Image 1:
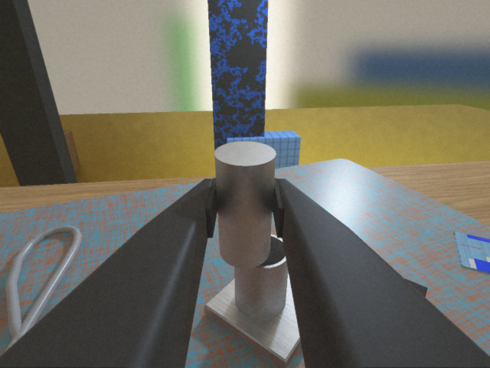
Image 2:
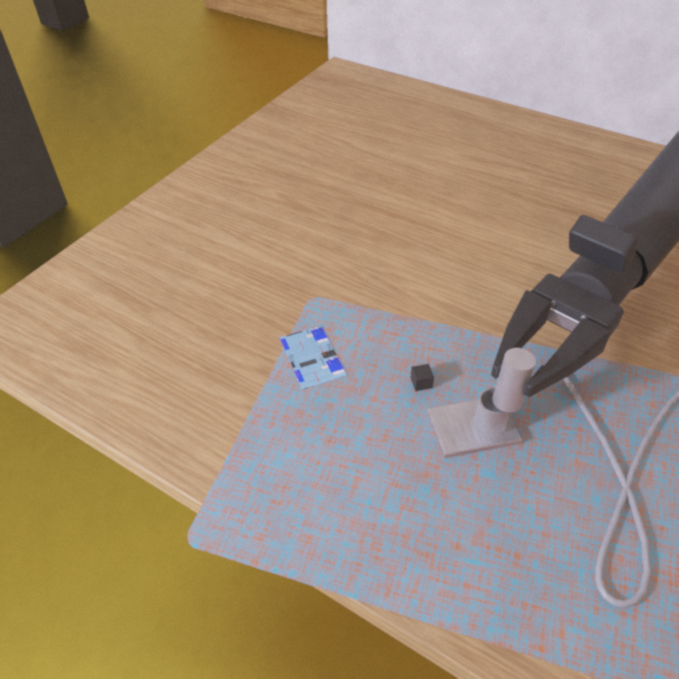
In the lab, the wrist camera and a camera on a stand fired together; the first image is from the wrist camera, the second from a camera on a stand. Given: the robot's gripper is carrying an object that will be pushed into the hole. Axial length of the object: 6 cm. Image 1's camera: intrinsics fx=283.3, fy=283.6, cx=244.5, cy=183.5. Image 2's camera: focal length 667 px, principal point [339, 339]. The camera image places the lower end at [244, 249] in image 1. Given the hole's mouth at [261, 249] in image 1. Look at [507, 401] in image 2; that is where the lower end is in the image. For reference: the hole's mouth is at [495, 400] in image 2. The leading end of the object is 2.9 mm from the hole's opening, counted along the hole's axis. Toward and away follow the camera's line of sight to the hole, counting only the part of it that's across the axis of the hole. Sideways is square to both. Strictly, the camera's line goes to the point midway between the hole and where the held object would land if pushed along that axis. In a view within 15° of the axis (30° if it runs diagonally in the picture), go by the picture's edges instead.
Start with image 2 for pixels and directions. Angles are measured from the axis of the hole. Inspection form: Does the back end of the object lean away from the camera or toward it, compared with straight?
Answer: The back end leans 4° away from the camera.
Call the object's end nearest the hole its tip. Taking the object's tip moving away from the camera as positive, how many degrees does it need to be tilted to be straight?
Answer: 4°
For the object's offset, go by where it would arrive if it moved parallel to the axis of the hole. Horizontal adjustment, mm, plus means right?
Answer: -11 mm
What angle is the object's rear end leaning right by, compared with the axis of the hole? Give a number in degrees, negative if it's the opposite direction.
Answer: 1
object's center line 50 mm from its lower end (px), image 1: [245, 172]
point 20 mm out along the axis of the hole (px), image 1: [262, 220]
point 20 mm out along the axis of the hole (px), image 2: [498, 388]
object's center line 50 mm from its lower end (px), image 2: [517, 366]
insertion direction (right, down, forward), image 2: [0.02, 0.68, 0.74]
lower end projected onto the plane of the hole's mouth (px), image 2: [506, 403]
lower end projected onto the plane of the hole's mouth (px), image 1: [244, 253]
